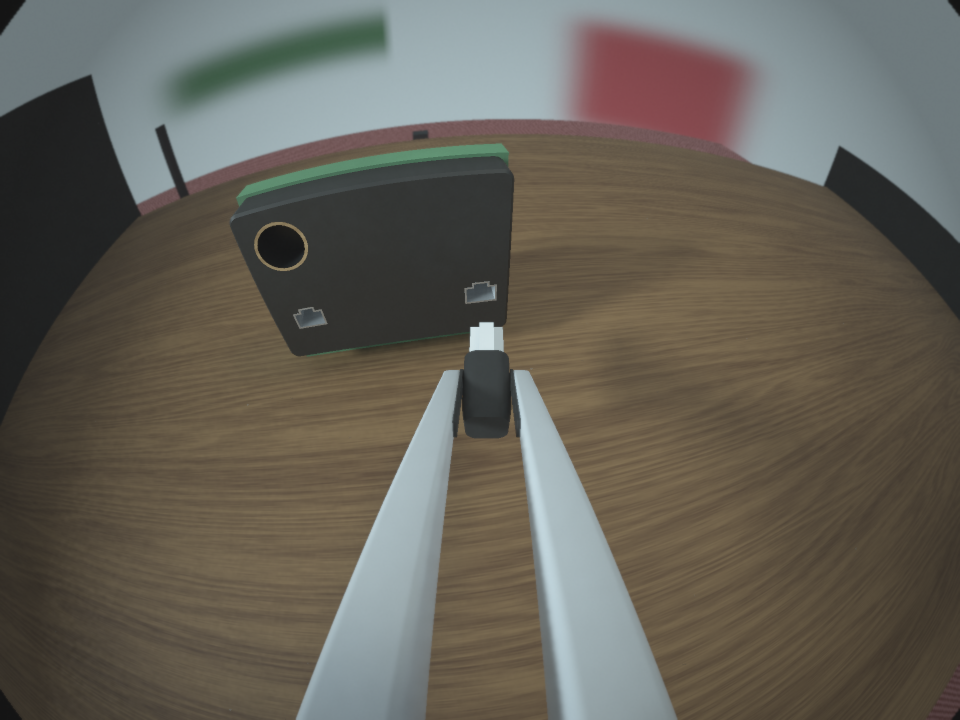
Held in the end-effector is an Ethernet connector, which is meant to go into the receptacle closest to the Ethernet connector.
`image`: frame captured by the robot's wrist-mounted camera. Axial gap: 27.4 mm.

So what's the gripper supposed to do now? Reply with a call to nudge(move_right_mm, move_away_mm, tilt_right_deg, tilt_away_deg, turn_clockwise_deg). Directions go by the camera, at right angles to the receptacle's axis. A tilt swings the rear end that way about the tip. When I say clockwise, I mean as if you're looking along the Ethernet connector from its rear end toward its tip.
nudge(1.7, 4.6, 10, 5, 0)

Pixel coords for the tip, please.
[486, 333]

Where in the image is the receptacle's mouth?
[480, 294]

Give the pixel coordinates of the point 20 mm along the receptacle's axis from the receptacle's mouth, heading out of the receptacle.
[489, 326]

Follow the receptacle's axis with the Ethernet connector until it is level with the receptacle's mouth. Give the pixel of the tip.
[474, 287]
